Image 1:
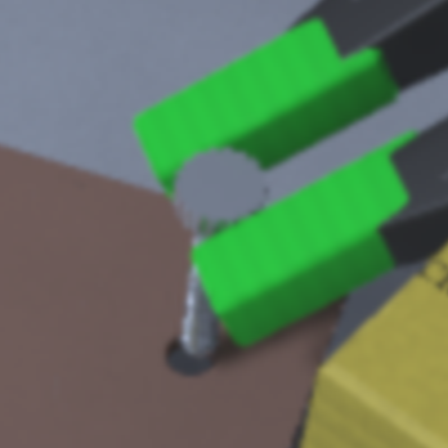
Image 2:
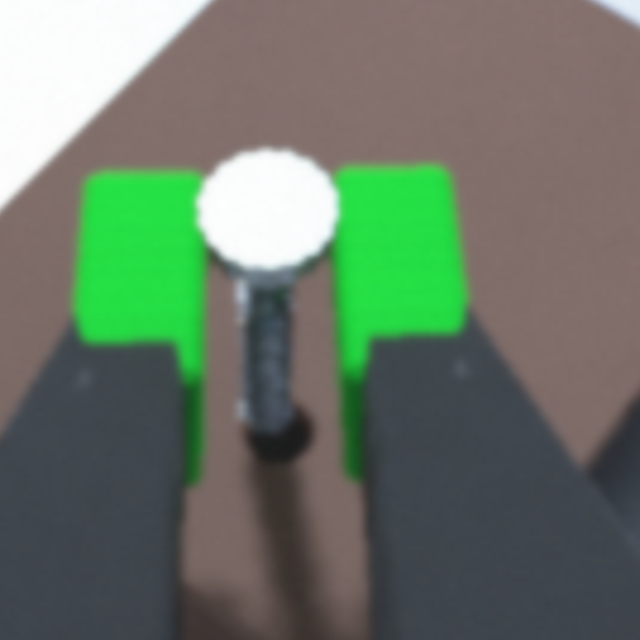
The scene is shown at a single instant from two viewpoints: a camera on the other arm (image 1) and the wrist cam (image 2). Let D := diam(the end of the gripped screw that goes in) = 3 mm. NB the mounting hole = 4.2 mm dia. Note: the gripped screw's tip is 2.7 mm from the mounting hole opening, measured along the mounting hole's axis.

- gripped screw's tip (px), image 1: (199, 342)
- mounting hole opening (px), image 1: (190, 354)
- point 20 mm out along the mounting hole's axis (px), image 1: (211, 204)
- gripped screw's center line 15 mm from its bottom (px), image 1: (215, 229)
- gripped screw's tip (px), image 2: (266, 411)
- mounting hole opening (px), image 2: (279, 431)
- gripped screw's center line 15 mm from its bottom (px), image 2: (267, 265)
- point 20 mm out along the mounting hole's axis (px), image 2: (282, 237)
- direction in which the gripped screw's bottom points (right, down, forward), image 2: [-0.06, 0.73, 0.68]
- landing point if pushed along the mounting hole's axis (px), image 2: (265, 435)
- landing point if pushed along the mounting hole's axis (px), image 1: (196, 361)
